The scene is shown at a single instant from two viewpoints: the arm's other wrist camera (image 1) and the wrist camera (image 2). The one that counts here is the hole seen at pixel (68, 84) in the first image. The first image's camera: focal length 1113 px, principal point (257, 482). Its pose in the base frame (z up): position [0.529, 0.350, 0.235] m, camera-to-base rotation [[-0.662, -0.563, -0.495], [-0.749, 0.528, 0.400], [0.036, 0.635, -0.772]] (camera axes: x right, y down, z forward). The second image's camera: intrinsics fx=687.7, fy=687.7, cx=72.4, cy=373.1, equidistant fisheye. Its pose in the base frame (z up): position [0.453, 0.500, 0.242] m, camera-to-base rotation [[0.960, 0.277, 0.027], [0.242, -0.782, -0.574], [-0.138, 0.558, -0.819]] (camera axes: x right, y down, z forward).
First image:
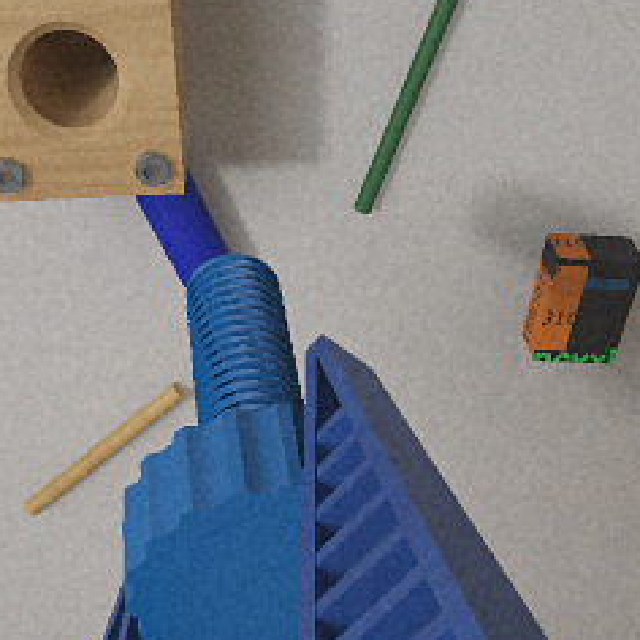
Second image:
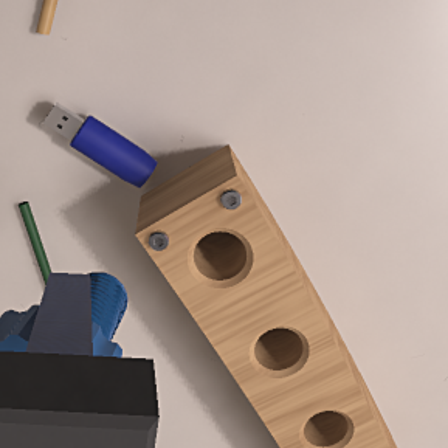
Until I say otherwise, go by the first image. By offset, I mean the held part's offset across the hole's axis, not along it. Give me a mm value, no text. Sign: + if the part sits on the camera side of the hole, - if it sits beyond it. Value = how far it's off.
-17.1
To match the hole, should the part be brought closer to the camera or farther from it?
Closer
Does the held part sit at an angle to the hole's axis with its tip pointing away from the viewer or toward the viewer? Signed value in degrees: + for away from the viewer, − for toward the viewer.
-6
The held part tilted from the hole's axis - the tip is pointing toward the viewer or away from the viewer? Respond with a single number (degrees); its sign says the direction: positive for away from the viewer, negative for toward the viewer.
-6
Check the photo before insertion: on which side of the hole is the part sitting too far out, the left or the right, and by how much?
The right, 30.8 mm
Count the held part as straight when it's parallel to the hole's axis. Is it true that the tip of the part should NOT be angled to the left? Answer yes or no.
yes
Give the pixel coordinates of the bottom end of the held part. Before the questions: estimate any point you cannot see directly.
(232, 291)
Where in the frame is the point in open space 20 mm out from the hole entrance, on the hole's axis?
(56, 128)
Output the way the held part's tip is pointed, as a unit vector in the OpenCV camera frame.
[-0.11, -0.72, 0.68]
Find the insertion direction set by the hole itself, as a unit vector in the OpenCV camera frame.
[-0.04, -0.64, 0.77]
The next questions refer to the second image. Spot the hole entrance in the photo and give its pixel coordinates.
(220, 258)
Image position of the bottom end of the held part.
(100, 296)
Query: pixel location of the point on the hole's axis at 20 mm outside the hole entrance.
(223, 286)
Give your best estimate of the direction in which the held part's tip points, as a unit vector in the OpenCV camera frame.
[0.26, -0.49, 0.83]
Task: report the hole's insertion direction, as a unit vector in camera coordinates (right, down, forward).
[0.14, -0.56, 0.82]
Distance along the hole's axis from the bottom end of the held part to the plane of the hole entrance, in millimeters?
36.0 mm
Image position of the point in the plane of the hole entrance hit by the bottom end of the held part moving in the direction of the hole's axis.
(112, 245)
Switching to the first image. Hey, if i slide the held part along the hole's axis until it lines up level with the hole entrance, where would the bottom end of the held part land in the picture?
(229, 195)
